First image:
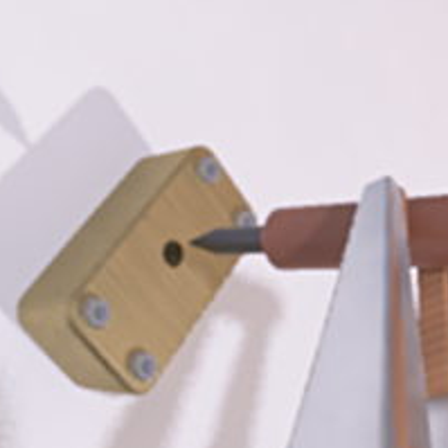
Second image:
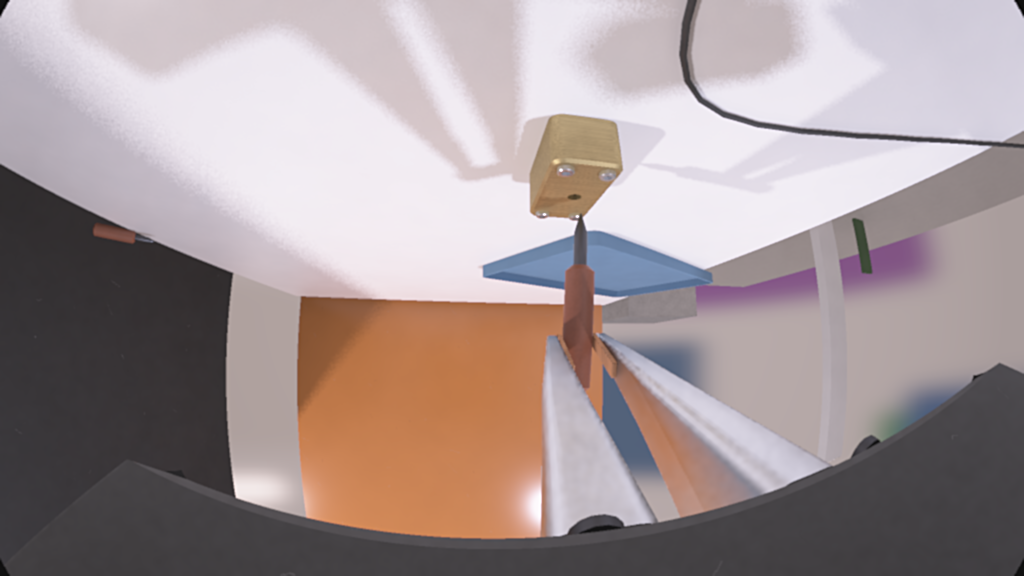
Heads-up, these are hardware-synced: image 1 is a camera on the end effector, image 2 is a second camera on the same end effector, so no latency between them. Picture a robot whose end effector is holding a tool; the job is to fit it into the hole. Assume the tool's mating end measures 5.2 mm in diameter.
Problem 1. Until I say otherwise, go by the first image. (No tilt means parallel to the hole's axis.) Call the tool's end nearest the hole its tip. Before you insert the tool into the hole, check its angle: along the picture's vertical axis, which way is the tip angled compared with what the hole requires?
Up

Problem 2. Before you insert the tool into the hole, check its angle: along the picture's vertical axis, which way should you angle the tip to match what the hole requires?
Down

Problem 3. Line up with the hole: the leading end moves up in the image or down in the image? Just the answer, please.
down

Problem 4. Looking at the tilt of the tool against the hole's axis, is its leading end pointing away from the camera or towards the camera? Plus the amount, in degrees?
2° towards

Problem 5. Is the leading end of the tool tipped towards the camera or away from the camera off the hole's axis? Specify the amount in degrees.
2° towards

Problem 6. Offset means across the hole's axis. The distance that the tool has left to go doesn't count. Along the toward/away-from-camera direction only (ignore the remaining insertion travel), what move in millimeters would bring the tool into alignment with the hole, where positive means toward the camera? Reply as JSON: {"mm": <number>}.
{"mm": -1.4}
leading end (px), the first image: (189, 242)
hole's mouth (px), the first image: (173, 253)
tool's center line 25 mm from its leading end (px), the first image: (290, 238)
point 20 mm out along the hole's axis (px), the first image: (243, 247)
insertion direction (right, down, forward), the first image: [-0.76, 0.14, 0.64]
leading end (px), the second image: (580, 213)
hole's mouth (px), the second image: (574, 197)
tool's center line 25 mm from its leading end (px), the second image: (579, 276)
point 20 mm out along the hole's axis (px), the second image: (576, 245)
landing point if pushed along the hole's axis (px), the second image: (580, 197)
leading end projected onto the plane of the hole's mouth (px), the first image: (167, 244)

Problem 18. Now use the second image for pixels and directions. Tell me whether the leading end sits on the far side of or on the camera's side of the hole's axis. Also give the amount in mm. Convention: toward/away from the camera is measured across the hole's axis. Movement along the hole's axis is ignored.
0.8 mm to the far side

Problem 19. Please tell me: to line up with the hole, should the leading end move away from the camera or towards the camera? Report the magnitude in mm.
0.8 mm towards
